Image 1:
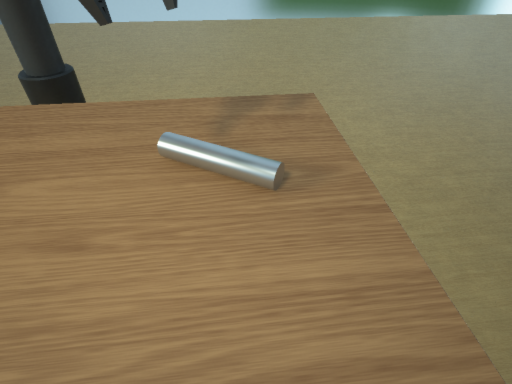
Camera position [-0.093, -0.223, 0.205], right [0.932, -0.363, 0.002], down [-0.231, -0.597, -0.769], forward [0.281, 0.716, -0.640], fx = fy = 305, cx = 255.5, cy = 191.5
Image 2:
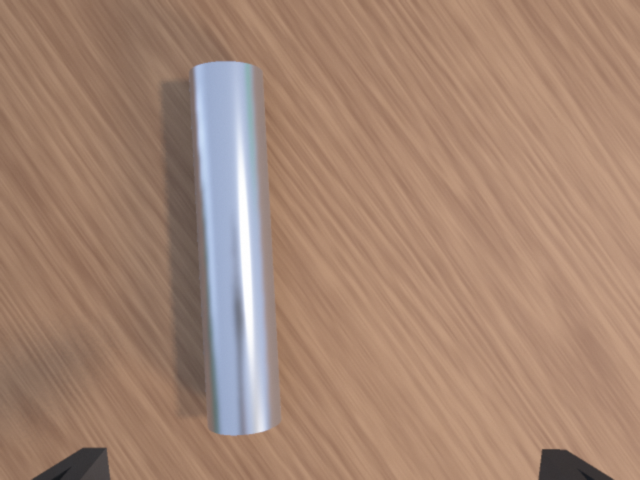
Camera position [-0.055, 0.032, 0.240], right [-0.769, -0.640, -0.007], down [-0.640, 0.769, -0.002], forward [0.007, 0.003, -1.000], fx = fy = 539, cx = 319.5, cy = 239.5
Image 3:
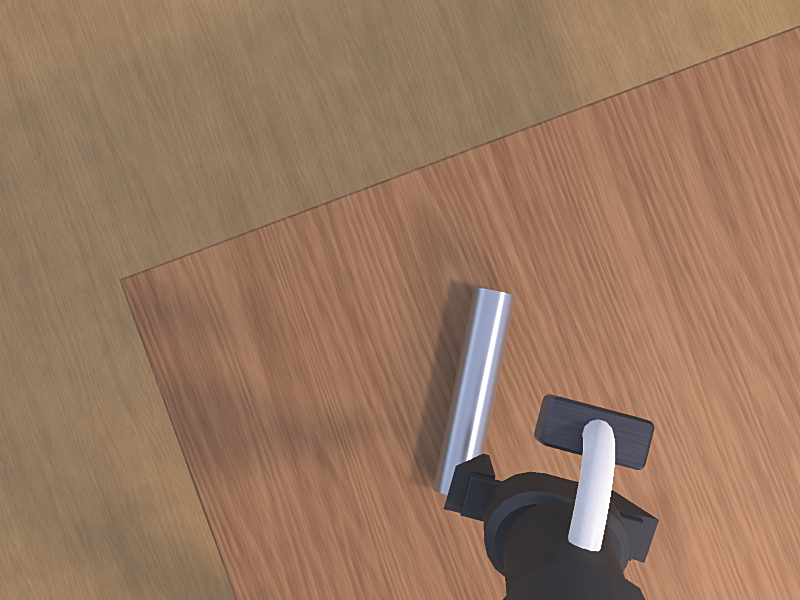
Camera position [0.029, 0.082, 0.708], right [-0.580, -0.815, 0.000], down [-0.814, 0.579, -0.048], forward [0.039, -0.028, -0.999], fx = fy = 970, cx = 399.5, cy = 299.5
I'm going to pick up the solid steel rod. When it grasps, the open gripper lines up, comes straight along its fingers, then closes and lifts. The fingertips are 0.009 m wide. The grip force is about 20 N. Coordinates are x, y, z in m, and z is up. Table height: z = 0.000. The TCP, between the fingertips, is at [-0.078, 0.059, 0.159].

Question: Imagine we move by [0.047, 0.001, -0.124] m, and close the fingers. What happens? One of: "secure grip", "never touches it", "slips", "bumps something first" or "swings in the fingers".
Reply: never touches it

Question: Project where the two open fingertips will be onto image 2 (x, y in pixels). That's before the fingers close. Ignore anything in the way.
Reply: [142, 257] and [312, 257]

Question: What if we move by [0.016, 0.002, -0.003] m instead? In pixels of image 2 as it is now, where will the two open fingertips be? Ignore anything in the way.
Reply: [31, 410] and [444, 411]

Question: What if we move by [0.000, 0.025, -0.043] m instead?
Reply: [114, 477] and [395, 478]

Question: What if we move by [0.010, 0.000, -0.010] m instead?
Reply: [86, 413] and [468, 414]

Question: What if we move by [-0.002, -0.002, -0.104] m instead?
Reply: [237, 344] and [425, 344]

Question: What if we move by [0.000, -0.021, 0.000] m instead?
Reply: [196, 369] and [625, 371]

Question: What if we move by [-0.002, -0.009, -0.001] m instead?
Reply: [158, 432] and [580, 434]
